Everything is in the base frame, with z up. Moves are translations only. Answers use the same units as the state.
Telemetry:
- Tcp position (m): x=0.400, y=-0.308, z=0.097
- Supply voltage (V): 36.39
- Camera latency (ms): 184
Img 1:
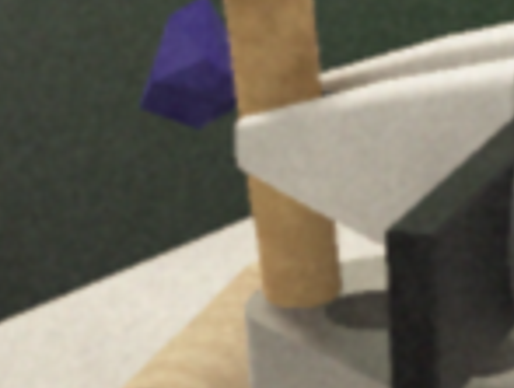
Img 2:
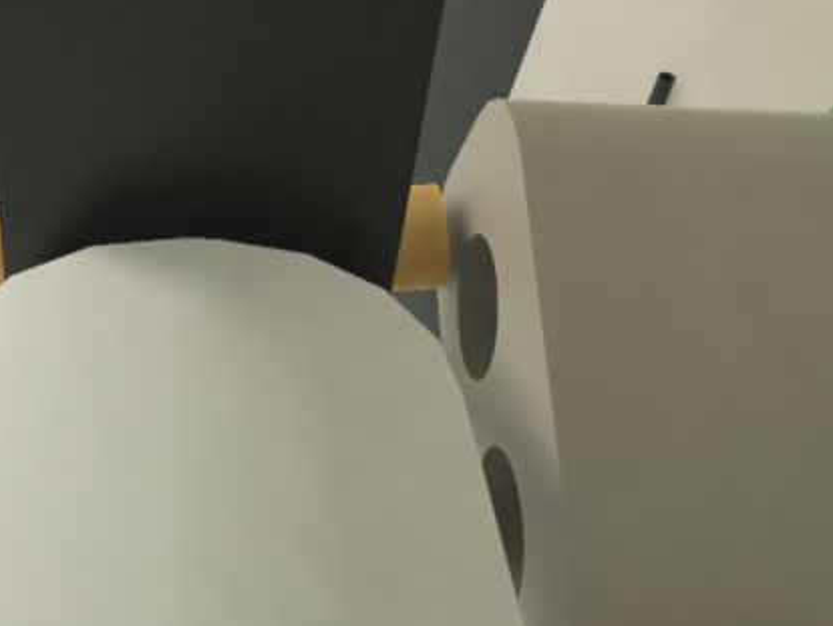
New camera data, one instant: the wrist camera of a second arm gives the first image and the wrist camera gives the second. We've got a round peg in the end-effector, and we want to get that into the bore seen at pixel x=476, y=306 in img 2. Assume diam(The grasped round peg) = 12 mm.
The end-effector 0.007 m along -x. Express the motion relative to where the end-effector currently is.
x=-0.007, y=0.000, z=0.000
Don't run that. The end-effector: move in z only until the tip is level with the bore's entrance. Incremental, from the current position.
x=0.000, y=0.000, z=-0.002
